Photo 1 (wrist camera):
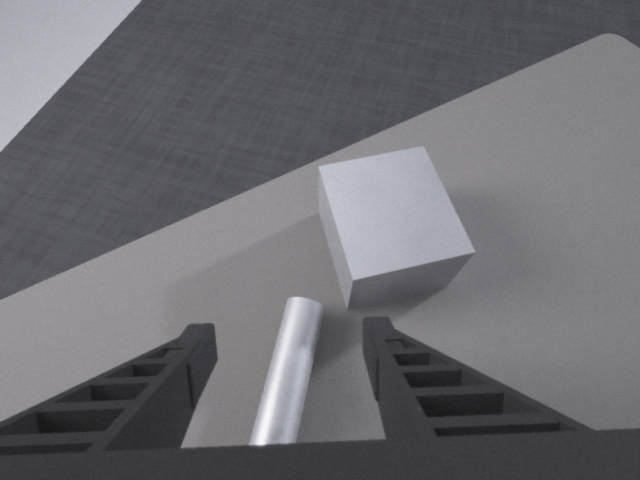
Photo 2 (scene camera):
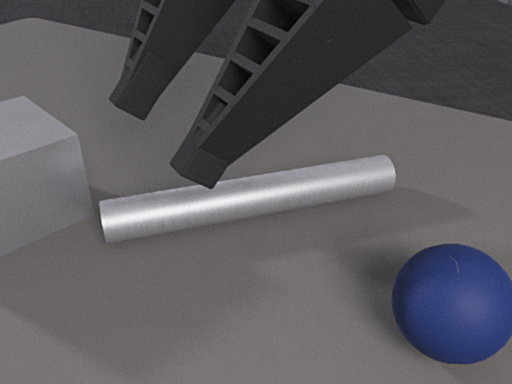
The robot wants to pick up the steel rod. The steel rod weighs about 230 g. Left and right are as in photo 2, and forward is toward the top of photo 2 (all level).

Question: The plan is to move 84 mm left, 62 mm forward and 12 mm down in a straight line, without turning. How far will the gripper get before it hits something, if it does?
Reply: About 55 mm
